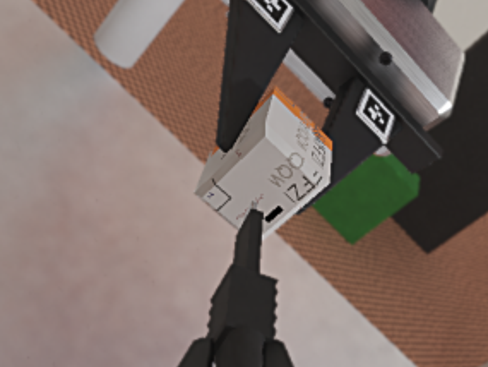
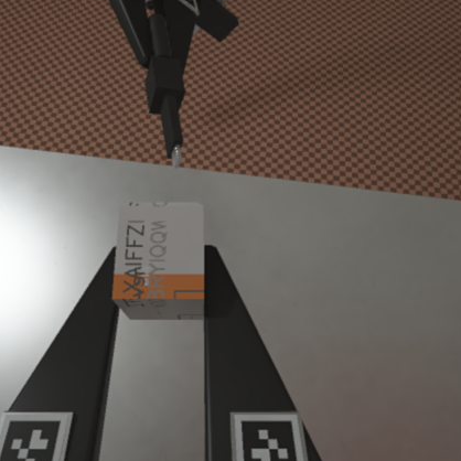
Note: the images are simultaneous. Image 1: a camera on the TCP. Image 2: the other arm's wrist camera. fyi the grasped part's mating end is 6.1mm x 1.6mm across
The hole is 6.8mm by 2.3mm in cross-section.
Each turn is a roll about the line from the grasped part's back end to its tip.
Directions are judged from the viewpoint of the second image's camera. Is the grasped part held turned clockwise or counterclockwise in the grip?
counterclockwise
